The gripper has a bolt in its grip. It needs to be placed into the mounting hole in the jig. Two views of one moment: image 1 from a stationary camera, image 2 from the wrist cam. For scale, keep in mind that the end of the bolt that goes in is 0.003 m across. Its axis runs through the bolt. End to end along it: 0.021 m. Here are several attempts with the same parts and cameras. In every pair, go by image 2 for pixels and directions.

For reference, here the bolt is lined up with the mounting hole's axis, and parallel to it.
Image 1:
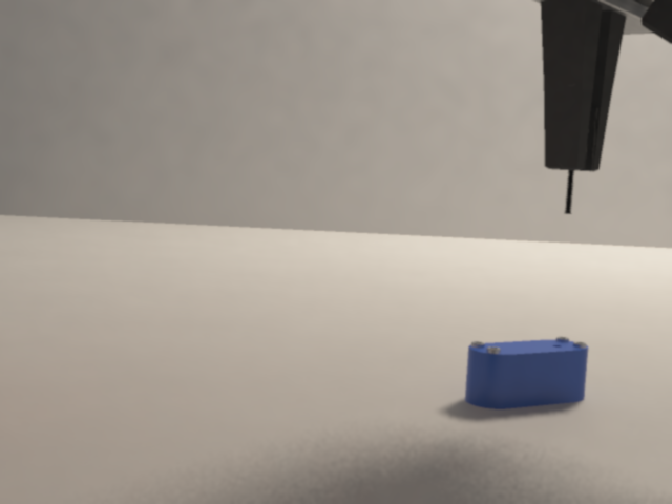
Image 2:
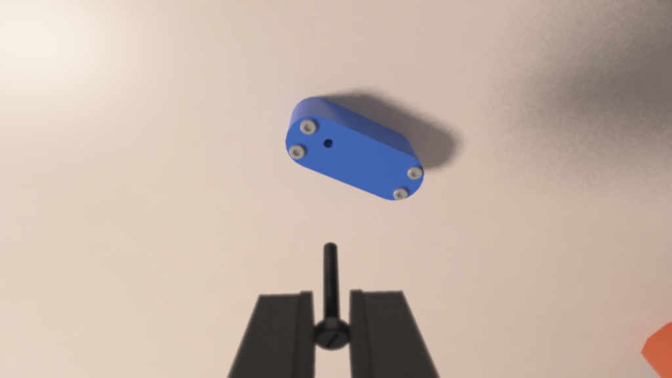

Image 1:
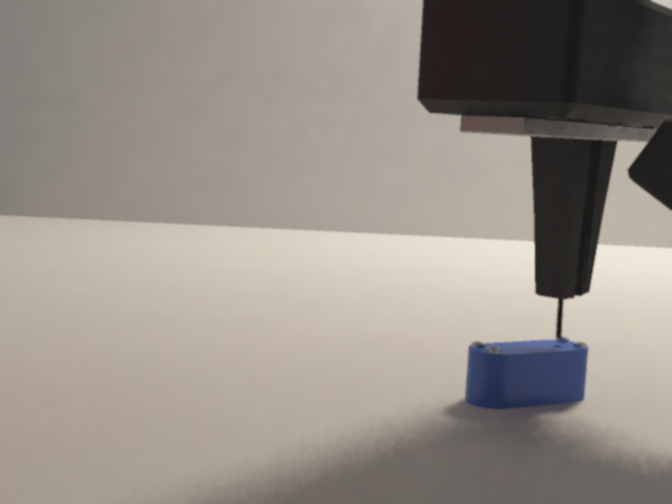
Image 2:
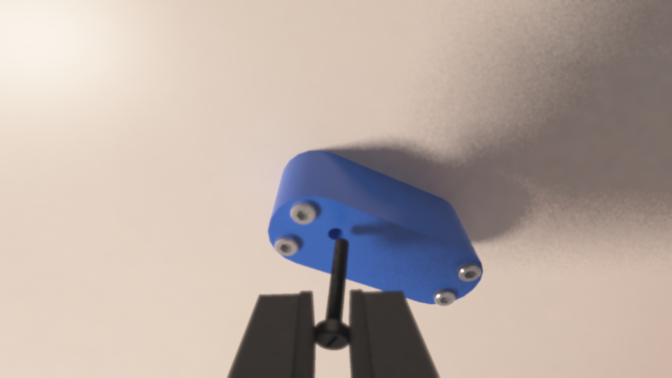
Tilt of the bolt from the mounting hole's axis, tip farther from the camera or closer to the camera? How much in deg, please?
closer, 3 degrees
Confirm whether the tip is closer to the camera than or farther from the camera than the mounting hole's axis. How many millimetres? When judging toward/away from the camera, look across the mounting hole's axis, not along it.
closer, 1 mm
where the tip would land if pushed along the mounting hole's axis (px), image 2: (341,231)
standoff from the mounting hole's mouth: 3 mm

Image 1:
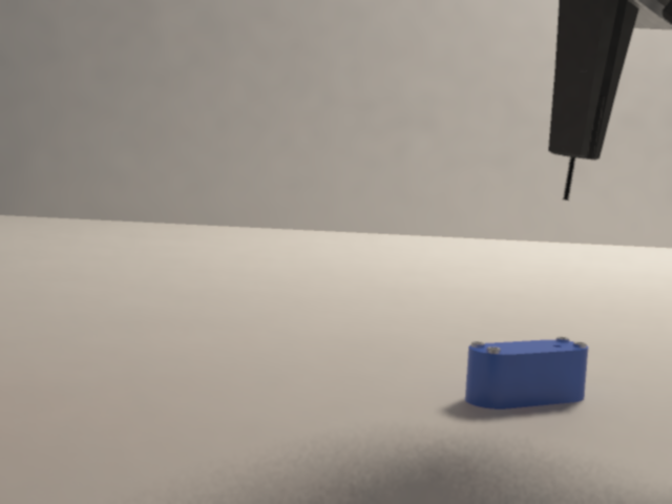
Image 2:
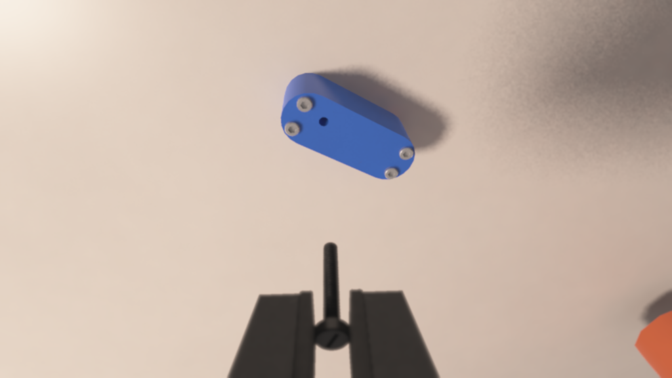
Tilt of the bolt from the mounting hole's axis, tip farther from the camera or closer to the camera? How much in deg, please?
farther, 5 degrees
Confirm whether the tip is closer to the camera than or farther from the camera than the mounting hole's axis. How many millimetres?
farther, 1 mm
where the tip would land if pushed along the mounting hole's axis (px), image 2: (322,125)
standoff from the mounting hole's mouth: 57 mm

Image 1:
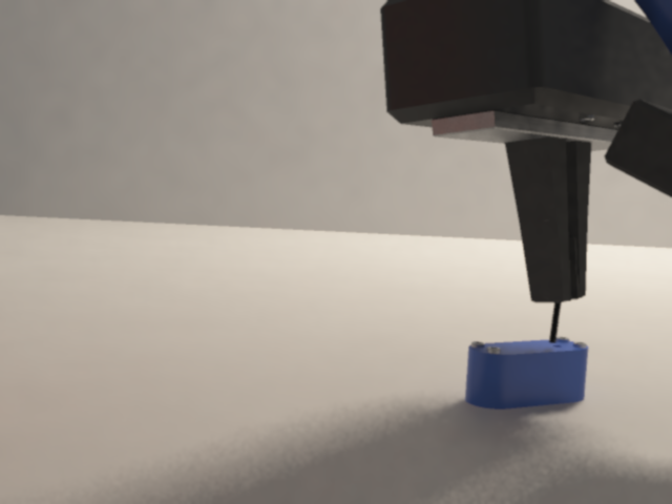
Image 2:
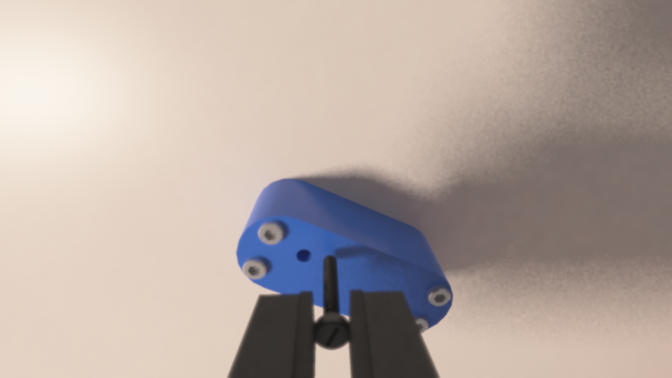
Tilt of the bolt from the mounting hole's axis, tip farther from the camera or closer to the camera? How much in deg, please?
farther, 4 degrees
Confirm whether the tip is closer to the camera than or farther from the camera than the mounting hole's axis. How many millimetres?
closer, 1 mm
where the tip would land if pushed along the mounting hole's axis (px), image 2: (329,254)
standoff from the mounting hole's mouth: 2 mm

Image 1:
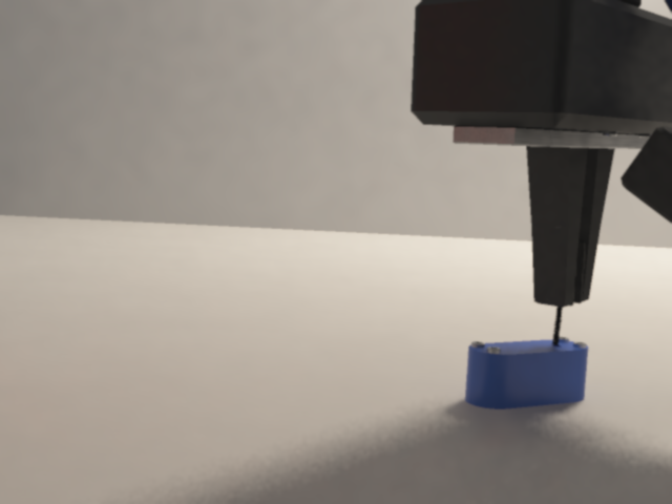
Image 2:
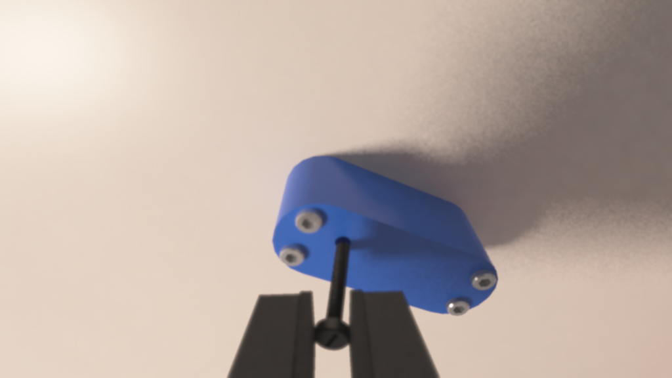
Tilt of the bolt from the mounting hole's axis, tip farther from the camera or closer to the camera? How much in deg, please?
0 degrees
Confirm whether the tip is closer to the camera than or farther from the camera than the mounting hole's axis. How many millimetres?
farther, 1 mm
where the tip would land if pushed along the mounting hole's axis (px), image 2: (343,246)
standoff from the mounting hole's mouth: 0 mm
